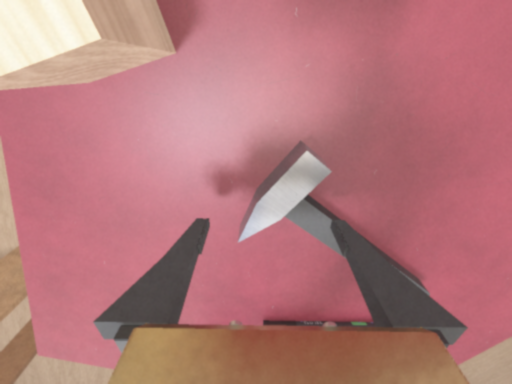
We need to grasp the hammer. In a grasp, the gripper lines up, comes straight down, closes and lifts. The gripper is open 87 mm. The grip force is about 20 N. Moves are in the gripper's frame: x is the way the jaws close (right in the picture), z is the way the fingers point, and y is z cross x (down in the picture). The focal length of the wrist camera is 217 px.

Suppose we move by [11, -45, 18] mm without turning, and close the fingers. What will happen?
It slips out as the fingers close.

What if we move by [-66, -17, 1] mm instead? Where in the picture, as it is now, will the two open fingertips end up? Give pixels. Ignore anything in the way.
[112, 199] and [238, 200]

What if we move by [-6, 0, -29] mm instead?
[190, 250] and [334, 252]

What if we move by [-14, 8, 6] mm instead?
[194, 224] and [308, 226]

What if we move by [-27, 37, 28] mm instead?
[190, 234] and [285, 236]

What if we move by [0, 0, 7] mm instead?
[211, 215] and [328, 217]

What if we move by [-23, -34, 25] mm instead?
[180, 163] and [298, 165]
